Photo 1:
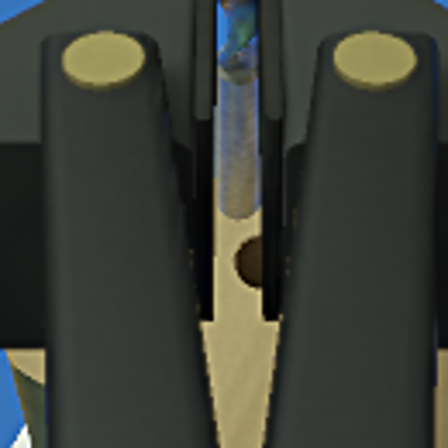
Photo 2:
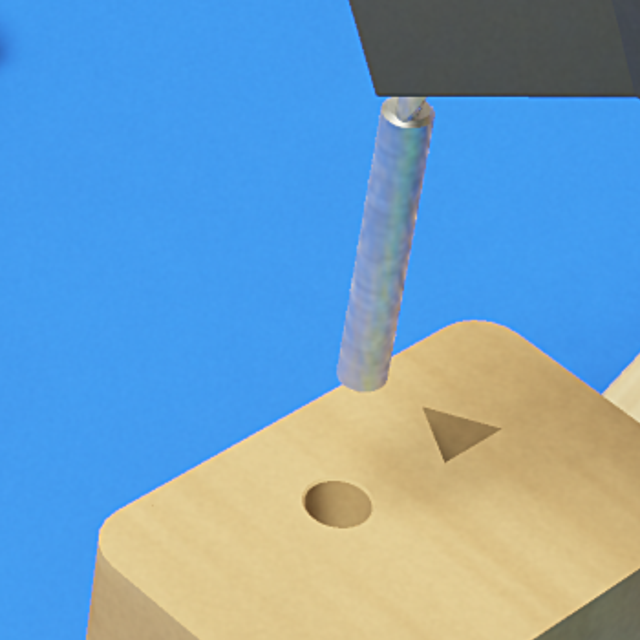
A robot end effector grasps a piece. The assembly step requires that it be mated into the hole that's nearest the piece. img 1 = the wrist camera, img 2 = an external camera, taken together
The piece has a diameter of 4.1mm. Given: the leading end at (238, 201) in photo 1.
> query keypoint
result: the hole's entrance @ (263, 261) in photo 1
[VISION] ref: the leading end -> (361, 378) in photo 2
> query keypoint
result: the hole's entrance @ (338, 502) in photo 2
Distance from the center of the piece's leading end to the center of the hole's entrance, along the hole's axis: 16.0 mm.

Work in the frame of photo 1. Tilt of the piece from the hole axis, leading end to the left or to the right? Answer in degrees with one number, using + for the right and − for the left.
1
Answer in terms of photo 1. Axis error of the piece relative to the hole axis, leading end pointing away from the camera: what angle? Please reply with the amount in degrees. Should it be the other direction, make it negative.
0
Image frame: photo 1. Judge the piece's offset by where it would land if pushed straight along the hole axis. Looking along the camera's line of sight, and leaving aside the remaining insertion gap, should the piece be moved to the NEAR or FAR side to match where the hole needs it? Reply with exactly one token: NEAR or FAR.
FAR
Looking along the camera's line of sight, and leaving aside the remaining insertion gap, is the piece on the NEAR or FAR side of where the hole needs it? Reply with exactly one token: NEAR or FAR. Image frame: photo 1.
NEAR
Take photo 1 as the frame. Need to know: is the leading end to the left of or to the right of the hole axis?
Left
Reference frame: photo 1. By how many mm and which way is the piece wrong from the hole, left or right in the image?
2.7 mm left
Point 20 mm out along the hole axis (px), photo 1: (269, 176)
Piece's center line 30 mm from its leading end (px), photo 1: (239, 43)
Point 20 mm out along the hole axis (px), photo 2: (371, 317)
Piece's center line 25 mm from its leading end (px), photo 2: (404, 131)
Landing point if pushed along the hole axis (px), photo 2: (335, 525)
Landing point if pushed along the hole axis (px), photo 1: (235, 267)
